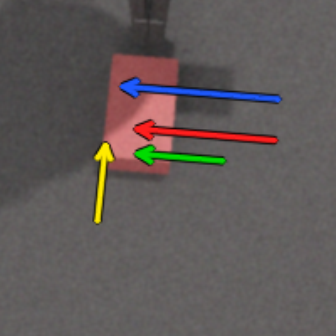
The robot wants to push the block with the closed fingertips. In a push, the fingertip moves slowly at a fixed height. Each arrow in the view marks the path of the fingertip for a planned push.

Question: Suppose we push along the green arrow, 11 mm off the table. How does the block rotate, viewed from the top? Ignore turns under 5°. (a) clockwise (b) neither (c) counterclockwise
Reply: a
